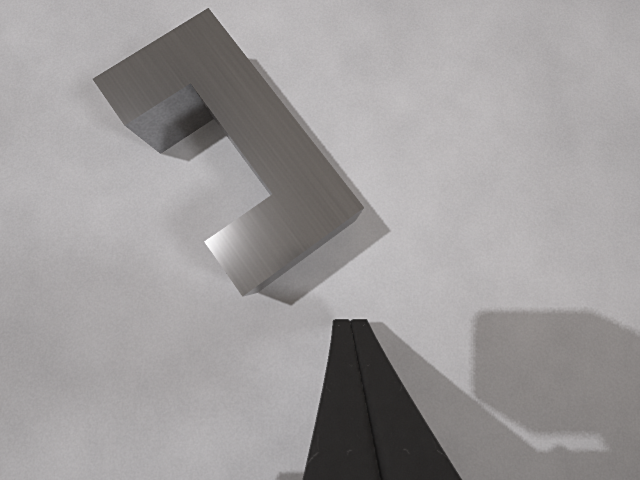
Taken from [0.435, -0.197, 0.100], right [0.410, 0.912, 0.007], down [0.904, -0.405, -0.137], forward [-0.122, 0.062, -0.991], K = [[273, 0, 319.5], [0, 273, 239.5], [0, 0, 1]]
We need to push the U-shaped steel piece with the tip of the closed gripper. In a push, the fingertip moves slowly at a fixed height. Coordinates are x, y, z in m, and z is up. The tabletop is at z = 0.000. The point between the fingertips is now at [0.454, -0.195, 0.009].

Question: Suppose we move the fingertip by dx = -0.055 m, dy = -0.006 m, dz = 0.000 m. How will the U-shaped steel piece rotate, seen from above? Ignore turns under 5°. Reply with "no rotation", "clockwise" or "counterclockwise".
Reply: no rotation

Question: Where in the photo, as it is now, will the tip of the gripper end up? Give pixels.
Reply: [266, 187]

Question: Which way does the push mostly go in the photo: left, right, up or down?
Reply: up

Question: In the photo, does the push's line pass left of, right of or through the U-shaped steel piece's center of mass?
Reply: Through it

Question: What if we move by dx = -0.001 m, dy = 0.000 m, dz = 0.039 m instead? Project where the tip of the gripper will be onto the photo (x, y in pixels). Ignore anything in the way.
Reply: [372, 363]

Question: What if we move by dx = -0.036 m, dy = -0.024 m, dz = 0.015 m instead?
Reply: [222, 251]

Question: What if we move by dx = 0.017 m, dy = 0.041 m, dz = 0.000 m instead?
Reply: [485, 325]

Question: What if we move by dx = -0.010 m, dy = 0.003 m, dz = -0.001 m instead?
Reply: [344, 295]

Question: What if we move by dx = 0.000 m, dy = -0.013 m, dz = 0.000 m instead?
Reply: [311, 345]
